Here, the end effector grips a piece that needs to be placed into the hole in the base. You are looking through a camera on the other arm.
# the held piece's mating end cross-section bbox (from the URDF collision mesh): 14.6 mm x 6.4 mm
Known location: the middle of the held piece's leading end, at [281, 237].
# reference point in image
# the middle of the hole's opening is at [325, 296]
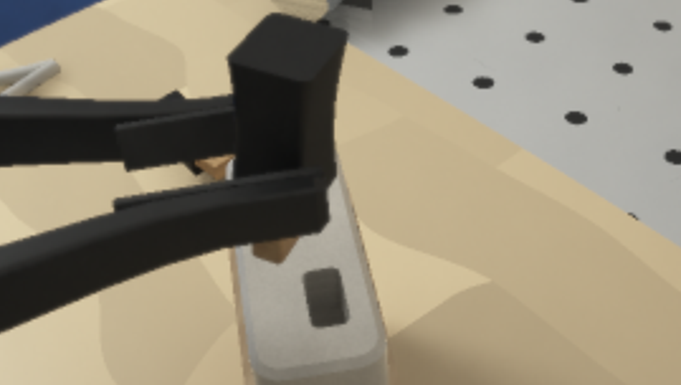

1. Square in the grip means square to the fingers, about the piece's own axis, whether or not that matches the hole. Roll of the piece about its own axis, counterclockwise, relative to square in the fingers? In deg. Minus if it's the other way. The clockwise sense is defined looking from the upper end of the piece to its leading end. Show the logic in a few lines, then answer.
Across its leading end, its midline runs from [267, 232] to [296, 242]
Square in the fingers, that would run from [265, 238] to [297, 236]
So it's rolled about 32° clockwise
So: -32
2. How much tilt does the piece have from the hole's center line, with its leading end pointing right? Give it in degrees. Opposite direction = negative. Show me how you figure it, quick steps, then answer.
Leading end at [281, 237]
30 mm back along its center line: [286, 104]
If it were straight, that would be at [262, 105]
The difference has a component of 23.7 px right
At about 6.01 px/mm, that's 23.7 / 6.01 = 3.9 mm
Its upper end leans asin(3.9 / 30) = 7° that way, so its leading end points left
So: -7
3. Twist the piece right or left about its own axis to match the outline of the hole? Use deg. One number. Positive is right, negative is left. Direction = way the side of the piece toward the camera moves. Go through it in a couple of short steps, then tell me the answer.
Across its leading end, its midline runs from [267, 232] to [296, 242]
Matched to the hole, that would run from [265, 238] to [297, 236]
So it's rolled about 32° left
So: 32
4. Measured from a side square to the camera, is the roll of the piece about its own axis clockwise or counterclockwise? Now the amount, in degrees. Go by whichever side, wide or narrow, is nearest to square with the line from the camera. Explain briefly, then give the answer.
Across its leading end, its midline runs from [267, 232] to [296, 242]
Square to the camera, that would run from [265, 236] to [298, 238]
So it's rolled about 24° clockwise
So: clockwise, 24°
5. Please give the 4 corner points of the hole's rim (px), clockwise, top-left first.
[300, 272], [338, 266], [351, 322], [311, 329]
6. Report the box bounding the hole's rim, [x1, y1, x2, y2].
[300, 266, 351, 329]
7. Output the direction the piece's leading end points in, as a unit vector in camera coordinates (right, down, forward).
[-0.08, 0.75, 0.66]
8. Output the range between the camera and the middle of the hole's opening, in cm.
19.7 cm
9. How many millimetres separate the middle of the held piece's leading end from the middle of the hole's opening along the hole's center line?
18.5 mm
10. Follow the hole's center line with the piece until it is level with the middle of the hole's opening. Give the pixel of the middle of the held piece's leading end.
[291, 305]
